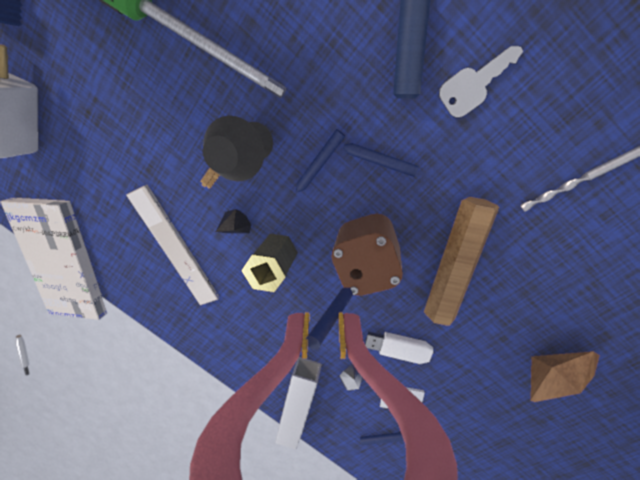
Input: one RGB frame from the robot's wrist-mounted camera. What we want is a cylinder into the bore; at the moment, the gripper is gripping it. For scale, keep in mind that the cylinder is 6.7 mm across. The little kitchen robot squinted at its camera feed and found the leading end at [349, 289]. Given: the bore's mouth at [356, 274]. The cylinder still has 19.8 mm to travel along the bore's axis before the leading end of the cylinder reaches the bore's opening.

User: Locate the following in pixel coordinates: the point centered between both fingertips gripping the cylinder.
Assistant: [323, 315]

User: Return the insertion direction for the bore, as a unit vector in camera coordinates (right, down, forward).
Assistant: [0.16, -0.41, 0.90]

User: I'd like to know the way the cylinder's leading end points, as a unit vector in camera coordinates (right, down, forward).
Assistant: [0.41, -0.38, 0.83]

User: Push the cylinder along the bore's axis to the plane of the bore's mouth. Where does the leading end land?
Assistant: [352, 270]

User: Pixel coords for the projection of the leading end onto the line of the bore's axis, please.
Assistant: [353, 293]

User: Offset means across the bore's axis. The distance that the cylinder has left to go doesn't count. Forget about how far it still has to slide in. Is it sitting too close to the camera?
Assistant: Yes

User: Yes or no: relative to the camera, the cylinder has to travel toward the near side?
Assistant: No

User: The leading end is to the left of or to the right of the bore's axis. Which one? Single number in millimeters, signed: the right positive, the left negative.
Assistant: -2.4

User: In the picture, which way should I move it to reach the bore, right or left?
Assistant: right

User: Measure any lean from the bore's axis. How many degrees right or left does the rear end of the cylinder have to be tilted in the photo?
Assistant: 15° right.
